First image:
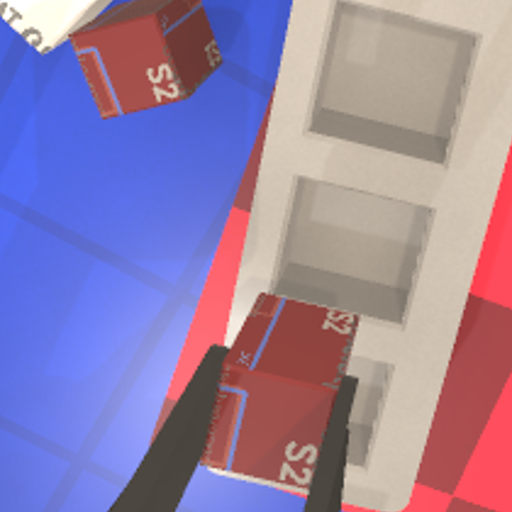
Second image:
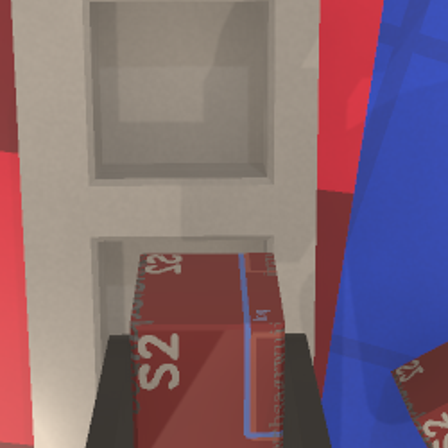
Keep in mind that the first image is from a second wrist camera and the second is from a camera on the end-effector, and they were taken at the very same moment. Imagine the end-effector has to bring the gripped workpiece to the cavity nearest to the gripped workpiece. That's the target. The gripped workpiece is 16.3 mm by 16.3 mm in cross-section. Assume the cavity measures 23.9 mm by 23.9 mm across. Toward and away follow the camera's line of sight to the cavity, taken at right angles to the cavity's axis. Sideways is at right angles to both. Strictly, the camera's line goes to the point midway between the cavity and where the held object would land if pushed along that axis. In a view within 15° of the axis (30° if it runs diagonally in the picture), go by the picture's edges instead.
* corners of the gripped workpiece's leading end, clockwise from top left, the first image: [263, 294], [357, 316], [336, 399], [244, 378]

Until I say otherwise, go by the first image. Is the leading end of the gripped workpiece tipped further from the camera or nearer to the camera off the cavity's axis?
further

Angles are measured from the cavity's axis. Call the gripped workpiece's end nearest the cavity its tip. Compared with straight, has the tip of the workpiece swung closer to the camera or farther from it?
farther

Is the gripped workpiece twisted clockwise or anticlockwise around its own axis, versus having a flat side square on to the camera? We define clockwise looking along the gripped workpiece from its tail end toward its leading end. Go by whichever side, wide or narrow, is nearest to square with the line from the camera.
anticlockwise
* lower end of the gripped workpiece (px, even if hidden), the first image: [300, 347]
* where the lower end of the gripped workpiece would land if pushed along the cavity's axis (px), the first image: [323, 286]
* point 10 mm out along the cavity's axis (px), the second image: [182, 346]

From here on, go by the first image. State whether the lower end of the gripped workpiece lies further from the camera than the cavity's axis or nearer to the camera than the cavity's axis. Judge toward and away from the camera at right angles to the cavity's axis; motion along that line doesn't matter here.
further

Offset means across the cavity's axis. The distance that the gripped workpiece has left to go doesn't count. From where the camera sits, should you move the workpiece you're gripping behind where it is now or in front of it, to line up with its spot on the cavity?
In front
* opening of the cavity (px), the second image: [183, 323]

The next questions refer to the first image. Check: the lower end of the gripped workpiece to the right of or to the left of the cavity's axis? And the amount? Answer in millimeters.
2.7 mm left

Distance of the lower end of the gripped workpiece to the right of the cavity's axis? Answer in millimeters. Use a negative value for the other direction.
-2.7
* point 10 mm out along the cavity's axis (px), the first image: [340, 283]
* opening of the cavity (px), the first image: [350, 254]
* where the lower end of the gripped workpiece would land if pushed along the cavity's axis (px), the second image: [207, 272]
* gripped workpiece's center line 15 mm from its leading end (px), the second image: [207, 364]
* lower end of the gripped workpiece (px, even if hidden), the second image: [207, 313]
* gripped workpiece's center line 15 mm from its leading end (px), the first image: [280, 398]

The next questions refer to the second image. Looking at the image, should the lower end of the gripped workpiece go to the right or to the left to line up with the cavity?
left

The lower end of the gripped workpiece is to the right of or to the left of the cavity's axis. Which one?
right
